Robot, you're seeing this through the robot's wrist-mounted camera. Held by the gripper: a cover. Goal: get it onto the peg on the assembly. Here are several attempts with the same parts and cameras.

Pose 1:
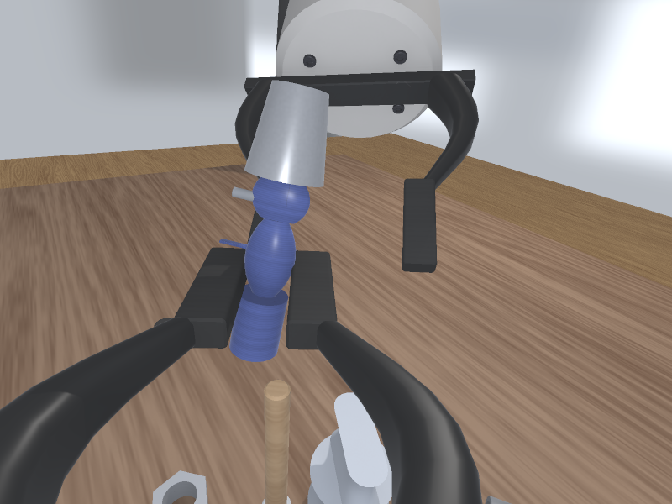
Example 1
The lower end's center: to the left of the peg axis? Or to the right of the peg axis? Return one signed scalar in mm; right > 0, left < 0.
-6.3
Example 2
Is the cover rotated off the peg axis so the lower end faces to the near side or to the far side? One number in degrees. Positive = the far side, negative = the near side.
-10
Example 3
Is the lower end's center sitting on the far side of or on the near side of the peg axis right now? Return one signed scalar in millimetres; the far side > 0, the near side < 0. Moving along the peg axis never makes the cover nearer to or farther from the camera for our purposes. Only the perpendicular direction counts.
-1.4
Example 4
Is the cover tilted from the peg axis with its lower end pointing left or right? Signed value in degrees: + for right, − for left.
-10
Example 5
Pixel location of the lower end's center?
(253, 348)
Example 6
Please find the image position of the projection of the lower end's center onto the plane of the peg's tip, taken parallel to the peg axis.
(255, 393)

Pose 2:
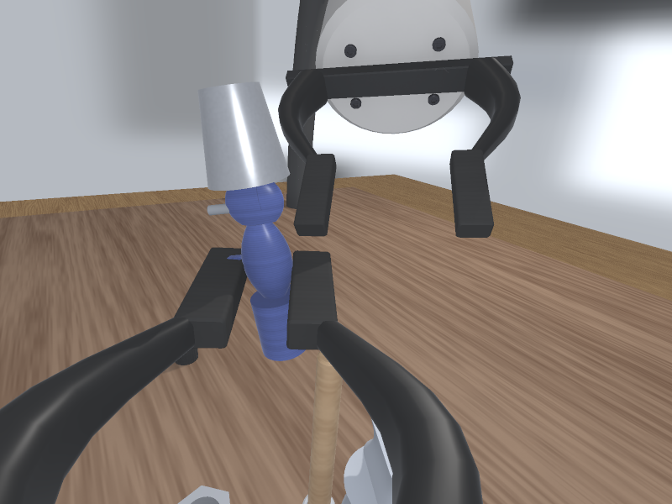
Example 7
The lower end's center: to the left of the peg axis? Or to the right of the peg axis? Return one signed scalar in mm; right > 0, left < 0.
-12.2
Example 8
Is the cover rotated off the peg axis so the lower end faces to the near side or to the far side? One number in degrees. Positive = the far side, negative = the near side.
0
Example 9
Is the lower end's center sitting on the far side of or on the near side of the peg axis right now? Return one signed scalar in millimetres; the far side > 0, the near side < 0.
-0.4
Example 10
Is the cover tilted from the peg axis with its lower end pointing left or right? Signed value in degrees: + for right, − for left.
12
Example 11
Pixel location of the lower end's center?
(286, 346)
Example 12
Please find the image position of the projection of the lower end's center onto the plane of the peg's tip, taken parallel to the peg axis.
(285, 354)

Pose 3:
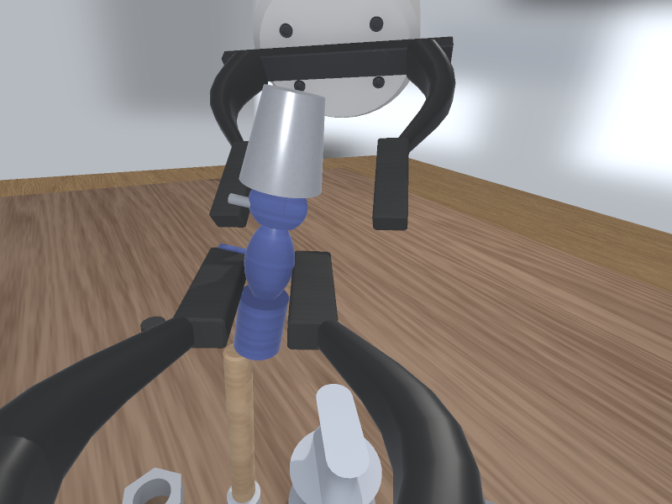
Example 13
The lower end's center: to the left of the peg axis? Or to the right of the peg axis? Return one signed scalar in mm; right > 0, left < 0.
5.2
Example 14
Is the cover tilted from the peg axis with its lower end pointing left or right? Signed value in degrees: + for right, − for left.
-7
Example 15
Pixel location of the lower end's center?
(257, 344)
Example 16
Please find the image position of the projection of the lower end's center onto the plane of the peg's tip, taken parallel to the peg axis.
(257, 349)

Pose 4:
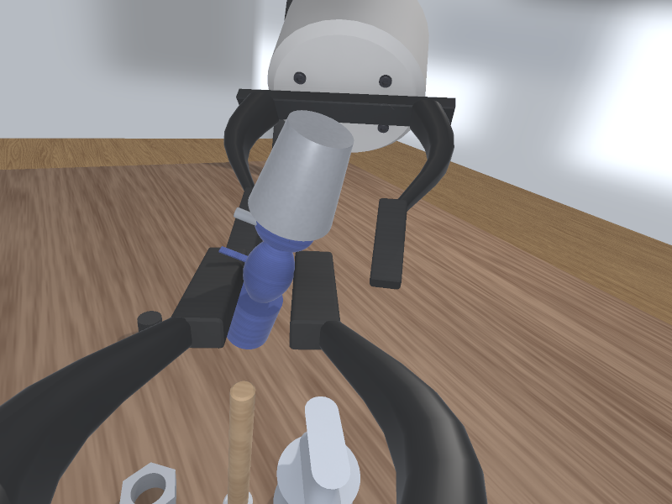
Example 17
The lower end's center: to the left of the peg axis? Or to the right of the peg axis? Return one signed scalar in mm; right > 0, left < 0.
0.4
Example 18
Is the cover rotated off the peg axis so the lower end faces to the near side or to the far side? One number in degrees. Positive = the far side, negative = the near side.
16
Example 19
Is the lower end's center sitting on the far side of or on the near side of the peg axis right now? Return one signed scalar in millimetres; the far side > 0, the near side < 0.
2.8
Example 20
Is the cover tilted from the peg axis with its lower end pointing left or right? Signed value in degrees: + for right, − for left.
-10
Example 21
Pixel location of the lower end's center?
(247, 330)
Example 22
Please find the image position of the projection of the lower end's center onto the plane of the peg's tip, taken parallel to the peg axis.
(244, 382)

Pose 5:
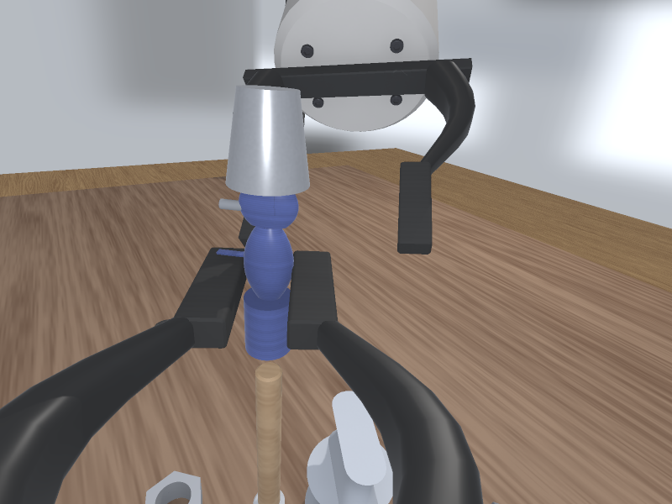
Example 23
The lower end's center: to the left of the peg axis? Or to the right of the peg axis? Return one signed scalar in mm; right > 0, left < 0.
0.0
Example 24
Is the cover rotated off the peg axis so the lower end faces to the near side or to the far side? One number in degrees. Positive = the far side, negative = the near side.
0
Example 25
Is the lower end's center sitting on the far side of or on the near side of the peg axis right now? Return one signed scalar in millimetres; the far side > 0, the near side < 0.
0.0
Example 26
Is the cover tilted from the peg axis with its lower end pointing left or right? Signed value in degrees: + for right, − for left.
0
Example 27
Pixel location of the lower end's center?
(268, 345)
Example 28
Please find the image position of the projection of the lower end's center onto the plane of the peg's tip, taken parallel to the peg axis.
(268, 370)

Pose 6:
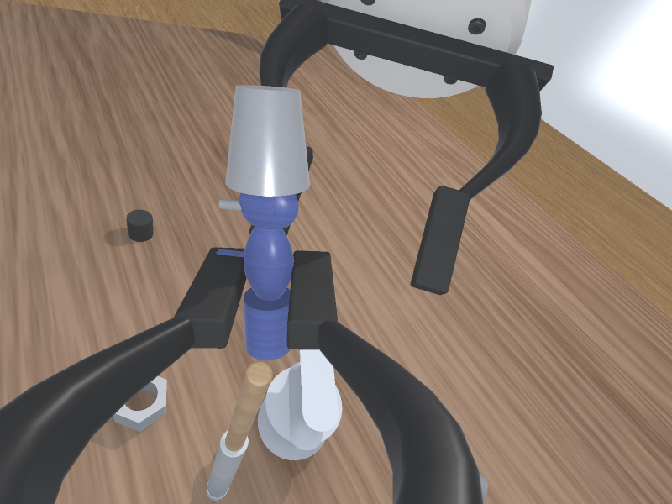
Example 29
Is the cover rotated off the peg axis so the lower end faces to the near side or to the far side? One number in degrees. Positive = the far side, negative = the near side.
-17
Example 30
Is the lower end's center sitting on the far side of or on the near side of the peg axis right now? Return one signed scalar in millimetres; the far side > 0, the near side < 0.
1.6
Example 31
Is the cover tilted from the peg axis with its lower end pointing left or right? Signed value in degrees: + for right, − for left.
16
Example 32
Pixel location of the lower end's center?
(268, 345)
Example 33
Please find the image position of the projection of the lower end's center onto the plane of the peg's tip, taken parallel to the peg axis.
(261, 366)

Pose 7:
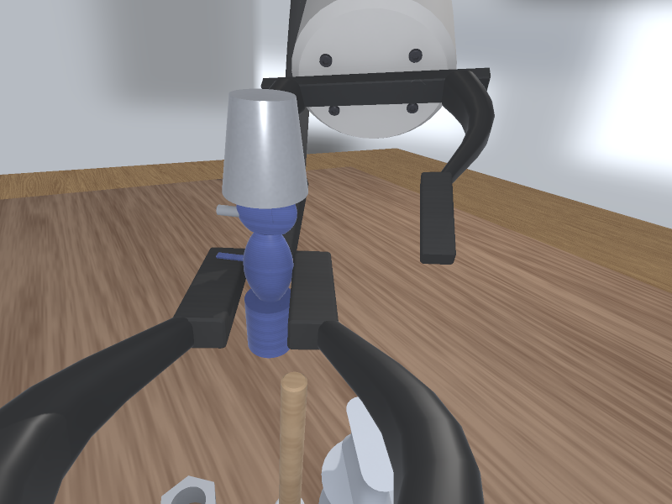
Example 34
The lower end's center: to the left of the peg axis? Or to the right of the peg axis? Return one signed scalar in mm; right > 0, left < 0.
-6.8
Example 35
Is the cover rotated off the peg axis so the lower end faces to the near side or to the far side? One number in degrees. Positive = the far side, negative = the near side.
6
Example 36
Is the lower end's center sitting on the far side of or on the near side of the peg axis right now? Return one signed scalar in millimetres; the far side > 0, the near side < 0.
3.6
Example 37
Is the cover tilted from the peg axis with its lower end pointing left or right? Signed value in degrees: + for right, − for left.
1
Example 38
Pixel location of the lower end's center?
(270, 341)
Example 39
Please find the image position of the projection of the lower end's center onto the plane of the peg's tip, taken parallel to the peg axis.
(270, 371)

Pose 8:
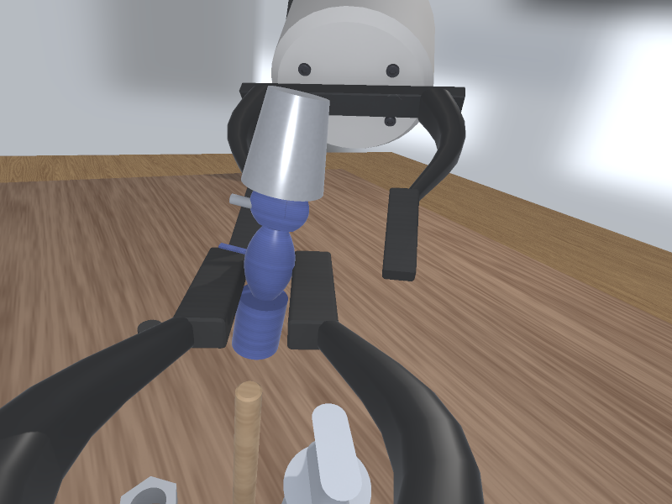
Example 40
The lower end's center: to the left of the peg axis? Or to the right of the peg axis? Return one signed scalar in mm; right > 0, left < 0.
1.1
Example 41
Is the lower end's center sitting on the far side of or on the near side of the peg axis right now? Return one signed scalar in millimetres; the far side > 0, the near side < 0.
1.3
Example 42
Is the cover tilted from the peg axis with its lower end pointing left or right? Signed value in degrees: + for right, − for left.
-5
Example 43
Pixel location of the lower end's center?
(255, 344)
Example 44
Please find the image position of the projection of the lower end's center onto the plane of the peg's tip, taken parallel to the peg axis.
(253, 385)
